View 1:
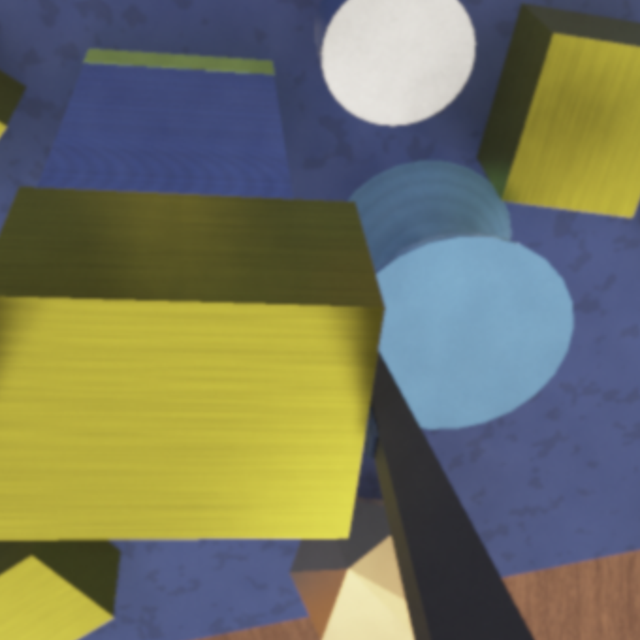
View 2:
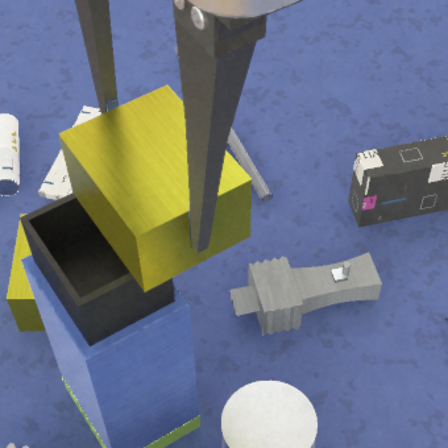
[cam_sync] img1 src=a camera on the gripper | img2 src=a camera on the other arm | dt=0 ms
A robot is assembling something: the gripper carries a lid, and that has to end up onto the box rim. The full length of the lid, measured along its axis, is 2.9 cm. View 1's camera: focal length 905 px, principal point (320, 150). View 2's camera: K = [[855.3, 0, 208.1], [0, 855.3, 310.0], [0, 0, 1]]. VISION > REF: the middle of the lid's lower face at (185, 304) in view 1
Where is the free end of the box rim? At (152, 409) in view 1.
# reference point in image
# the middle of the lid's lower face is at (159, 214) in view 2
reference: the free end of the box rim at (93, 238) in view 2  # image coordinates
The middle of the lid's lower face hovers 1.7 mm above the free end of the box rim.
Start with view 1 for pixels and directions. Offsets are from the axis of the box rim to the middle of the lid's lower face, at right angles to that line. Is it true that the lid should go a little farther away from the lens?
Yes
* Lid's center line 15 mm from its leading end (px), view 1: (182, 363)
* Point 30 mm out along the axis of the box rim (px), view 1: (138, 551)
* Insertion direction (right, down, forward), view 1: [-0.10, -0.43, 0.90]
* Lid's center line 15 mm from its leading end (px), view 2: (156, 185)
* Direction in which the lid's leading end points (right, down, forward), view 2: [0.03, 0.55, 0.83]
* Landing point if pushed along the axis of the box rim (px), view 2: (160, 217)
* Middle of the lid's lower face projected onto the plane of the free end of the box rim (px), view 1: (186, 298)
